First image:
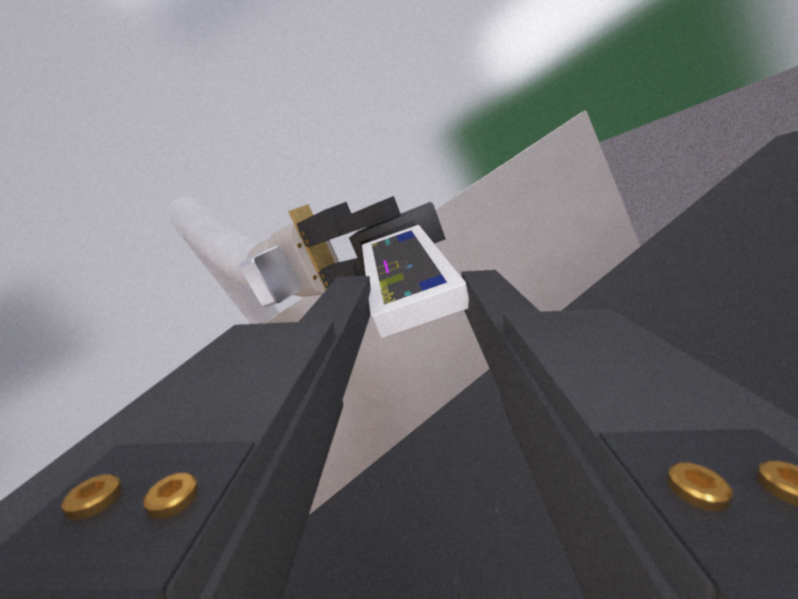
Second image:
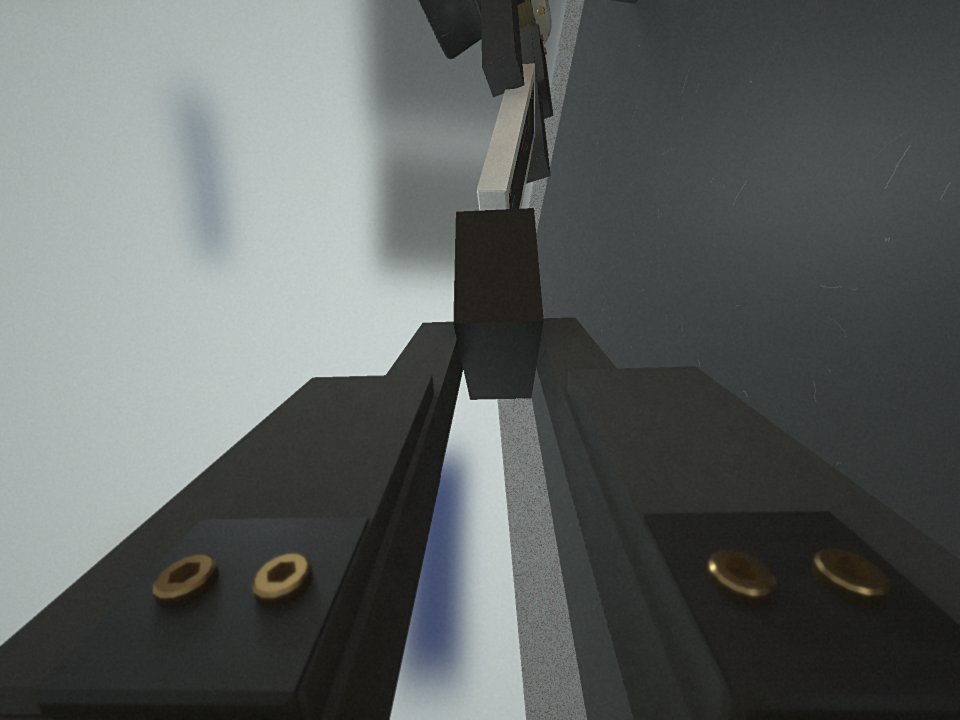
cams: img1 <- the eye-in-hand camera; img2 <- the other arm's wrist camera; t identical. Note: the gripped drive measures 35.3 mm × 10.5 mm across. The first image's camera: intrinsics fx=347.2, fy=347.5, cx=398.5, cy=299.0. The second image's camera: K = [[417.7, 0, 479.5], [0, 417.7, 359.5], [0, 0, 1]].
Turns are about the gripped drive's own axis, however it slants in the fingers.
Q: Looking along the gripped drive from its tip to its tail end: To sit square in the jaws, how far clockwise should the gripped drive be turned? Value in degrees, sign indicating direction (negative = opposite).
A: -14
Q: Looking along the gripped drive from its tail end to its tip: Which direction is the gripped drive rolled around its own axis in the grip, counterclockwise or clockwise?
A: counterclockwise
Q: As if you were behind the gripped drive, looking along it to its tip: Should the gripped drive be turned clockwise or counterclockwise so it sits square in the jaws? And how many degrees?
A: clockwise, 14°
